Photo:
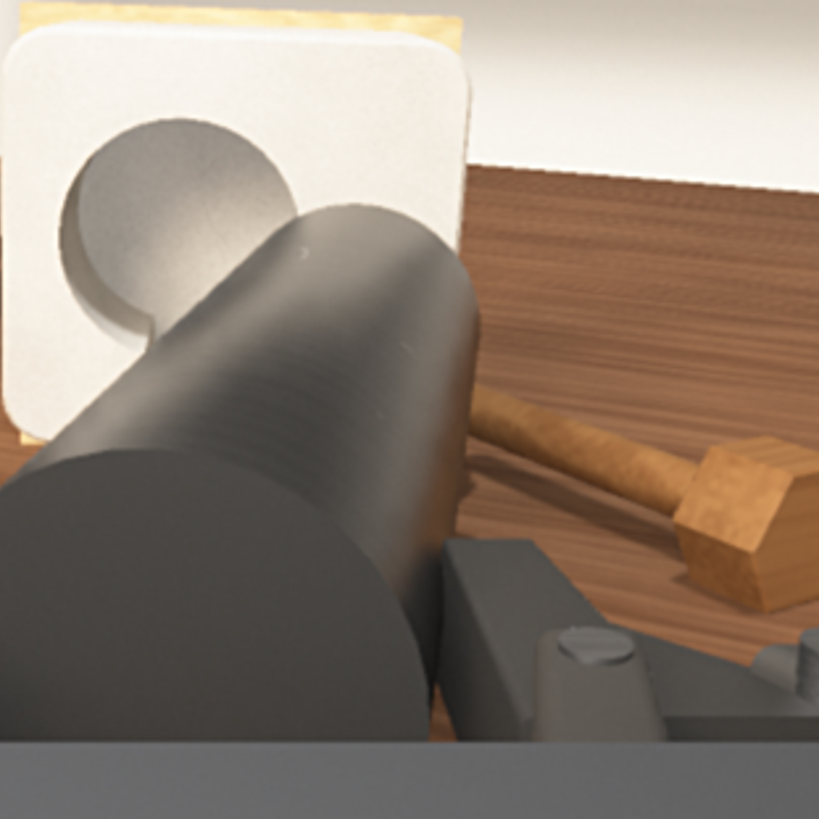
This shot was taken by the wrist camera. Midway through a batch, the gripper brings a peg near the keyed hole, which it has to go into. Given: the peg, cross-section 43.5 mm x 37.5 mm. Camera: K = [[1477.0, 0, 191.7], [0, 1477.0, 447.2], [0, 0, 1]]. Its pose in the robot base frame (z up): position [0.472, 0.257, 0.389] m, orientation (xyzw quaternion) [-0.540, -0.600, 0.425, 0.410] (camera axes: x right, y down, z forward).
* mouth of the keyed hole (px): (179, 241)
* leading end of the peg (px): (353, 328)
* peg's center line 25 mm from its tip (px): (333, 367)
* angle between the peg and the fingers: 12°
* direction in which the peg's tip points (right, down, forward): [0.21, -0.28, 0.94]
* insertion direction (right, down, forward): [0.04, -0.30, 0.95]
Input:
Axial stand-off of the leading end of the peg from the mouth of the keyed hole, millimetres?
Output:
Can't tell exactly from nearly end-on: probably 8 to 32 mm. A look from the side would help.
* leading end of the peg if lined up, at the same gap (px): (175, 255)
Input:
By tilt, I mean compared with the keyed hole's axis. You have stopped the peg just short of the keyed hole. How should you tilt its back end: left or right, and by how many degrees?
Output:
Right, 10°
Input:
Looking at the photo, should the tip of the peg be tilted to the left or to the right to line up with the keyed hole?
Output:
To the left.
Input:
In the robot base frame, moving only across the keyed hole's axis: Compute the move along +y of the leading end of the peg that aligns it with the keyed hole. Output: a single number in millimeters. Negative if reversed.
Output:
-26.9
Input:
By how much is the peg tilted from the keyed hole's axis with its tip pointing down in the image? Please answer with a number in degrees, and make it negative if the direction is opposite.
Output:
1
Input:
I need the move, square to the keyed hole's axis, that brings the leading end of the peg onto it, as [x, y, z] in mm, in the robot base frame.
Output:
[1.1, -26.9, 9.9]
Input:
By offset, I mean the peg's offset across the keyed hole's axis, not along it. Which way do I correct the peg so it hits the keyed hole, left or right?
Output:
left
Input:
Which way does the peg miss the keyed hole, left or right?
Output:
right
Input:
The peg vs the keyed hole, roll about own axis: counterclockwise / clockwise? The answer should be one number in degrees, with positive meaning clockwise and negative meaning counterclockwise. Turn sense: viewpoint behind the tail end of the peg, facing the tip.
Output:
-2
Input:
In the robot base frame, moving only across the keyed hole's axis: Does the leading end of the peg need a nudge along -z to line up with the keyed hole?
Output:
no
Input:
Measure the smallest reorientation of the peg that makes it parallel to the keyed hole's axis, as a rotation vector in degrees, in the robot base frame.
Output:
[0, 0, 10]
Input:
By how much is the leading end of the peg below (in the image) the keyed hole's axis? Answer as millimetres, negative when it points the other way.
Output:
10.8
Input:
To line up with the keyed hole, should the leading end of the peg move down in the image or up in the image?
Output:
up
